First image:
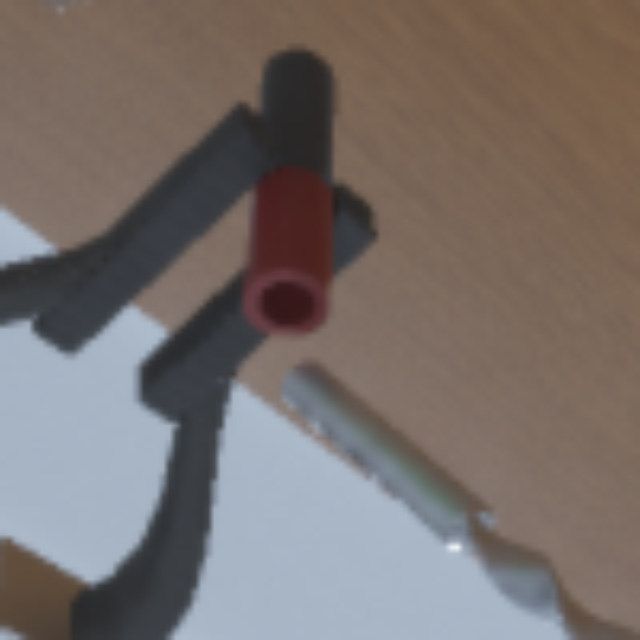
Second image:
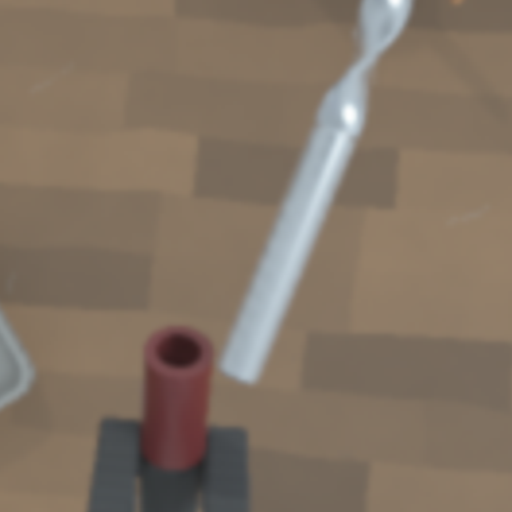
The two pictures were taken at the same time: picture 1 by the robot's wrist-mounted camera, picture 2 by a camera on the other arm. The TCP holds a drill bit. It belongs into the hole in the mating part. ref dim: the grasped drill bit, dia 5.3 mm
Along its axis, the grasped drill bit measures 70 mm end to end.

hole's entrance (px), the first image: [287, 304]
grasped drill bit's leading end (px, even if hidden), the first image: [301, 381]
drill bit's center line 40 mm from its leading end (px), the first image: [531, 581]
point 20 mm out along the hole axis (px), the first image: [280, 437]
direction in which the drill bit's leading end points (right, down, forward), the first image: [-0.63, -0.44, 0.64]
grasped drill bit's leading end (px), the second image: [236, 375]
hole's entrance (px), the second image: [179, 350]
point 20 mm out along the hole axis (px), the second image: [187, 228]
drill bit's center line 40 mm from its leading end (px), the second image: [365, 55]
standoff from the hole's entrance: 2.1 mm
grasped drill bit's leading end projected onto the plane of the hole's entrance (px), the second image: [234, 386]
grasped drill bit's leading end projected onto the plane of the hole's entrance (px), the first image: [301, 368]
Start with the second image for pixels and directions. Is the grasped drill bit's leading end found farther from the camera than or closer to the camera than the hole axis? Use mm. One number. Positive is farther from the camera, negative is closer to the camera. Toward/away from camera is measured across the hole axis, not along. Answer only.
-5.0
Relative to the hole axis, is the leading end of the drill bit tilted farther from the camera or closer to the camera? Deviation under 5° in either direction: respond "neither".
closer
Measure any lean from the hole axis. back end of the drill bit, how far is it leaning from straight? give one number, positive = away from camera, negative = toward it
+30°
